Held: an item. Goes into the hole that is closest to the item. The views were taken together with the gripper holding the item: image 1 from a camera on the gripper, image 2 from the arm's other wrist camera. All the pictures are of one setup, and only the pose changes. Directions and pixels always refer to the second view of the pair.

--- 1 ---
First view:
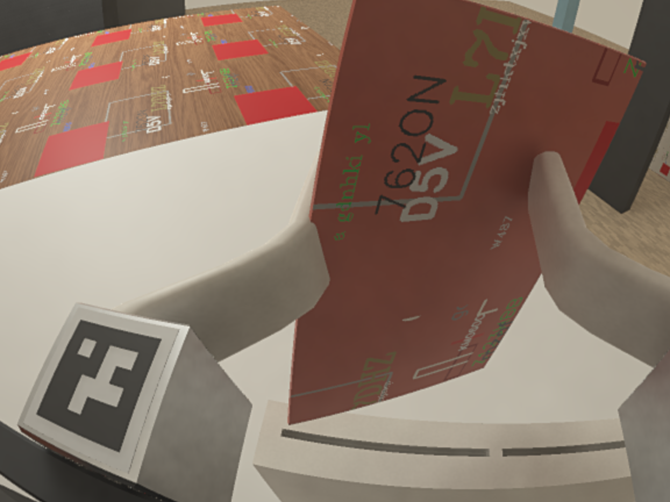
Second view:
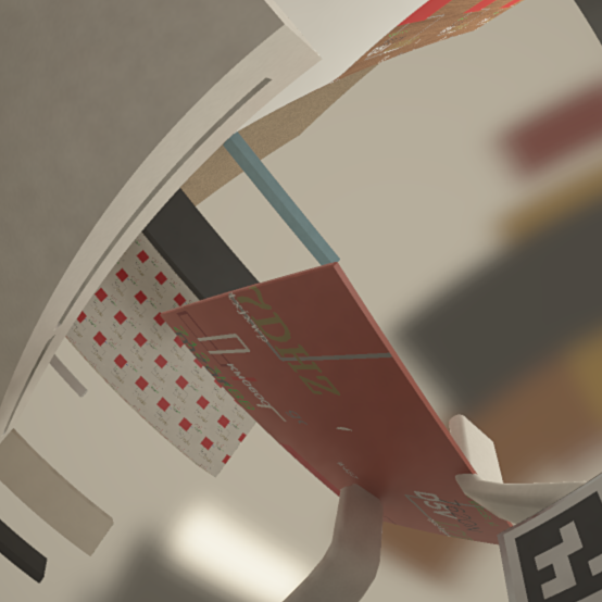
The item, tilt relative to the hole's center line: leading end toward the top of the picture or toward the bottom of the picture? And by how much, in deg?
Up, 4.1°

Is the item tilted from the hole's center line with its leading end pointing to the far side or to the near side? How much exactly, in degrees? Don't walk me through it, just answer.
Near side, 8.9°

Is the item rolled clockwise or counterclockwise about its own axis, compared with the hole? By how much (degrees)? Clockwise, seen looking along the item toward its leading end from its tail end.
Counterclockwise, 29.7°

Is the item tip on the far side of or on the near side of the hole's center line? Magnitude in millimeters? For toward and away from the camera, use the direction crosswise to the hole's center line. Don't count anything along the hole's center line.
Far side, 7.0 mm
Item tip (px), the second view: (216, 296)

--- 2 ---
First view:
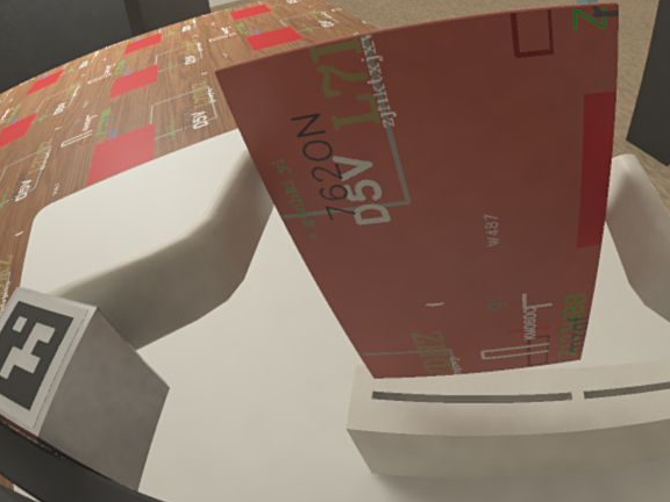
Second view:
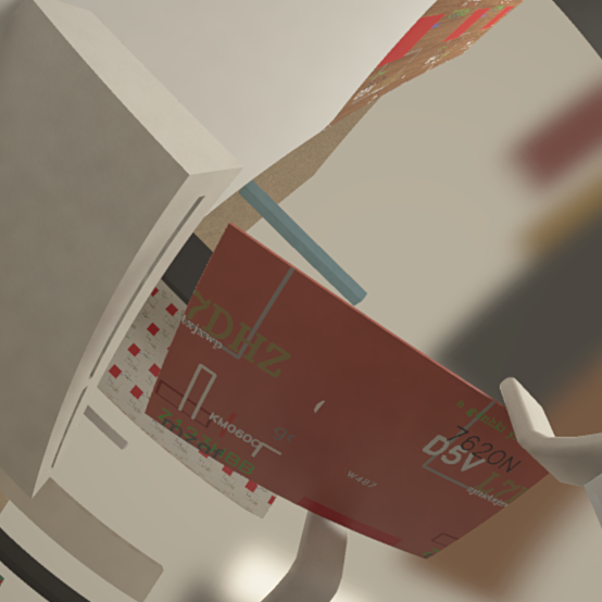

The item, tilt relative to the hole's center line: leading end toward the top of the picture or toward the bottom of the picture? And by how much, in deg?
Down, 7.8°

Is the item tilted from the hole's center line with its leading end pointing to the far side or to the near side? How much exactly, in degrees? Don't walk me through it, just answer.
Far side, 6.3°

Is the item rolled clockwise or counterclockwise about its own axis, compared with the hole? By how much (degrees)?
Counterclockwise, 1.4°

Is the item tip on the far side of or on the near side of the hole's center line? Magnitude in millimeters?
Far side, 2.4 mm
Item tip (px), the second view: (175, 334)
